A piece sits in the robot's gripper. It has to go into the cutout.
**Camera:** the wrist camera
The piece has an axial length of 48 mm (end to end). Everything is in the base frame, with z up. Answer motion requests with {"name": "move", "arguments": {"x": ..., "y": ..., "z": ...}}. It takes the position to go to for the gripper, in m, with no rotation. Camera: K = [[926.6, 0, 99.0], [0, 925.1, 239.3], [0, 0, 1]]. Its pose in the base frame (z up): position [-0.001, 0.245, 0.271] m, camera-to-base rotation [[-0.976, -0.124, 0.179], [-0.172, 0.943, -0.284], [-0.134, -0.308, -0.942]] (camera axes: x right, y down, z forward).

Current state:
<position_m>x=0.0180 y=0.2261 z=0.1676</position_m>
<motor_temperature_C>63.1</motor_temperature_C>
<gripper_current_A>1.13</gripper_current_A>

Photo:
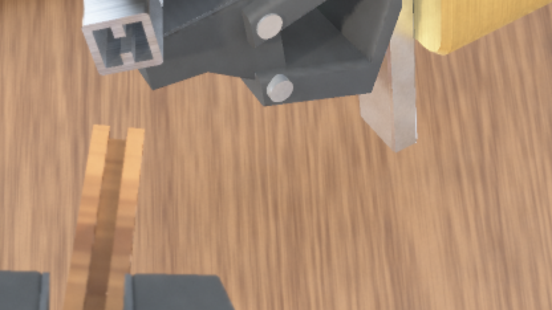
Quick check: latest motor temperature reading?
63.1 C
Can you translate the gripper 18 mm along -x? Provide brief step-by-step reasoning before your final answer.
Now at x=0.0180 y=0.2261 z=0.1676
Move by x=-0.0180 y=0.0000 z=0.0000
x: 0.0180 - 0.0180 = 0.0000
y: 0.2261 + 0.0000 = 0.2261
z: 0.1676 + 0.0000 = 0.1676
Answer: {"name": "move", "arguments": {"x": 0.0000, "y": 0.2261, "z": 0.1676}}
